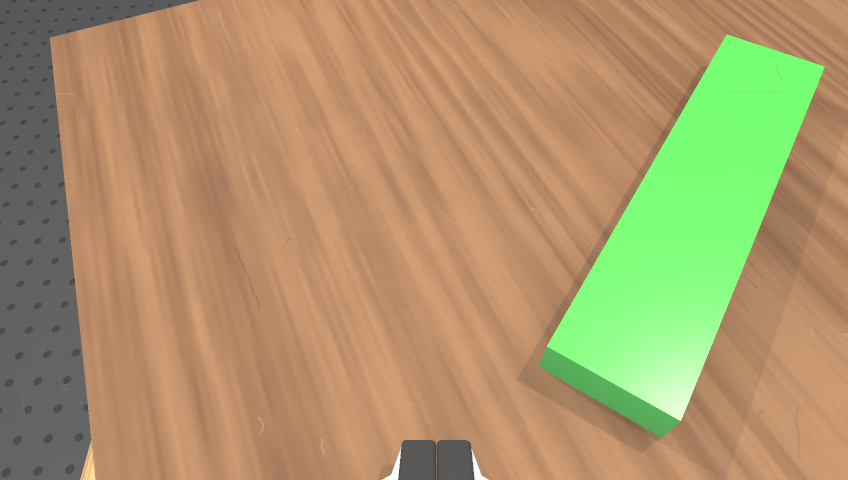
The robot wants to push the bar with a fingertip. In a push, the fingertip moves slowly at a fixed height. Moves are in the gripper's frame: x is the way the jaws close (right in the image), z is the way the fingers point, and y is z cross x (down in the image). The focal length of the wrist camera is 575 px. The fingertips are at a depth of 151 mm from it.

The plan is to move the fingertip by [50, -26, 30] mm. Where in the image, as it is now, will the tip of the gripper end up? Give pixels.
[604, 326]

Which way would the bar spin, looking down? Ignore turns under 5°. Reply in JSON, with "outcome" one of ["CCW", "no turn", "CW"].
{"outcome": "no turn"}
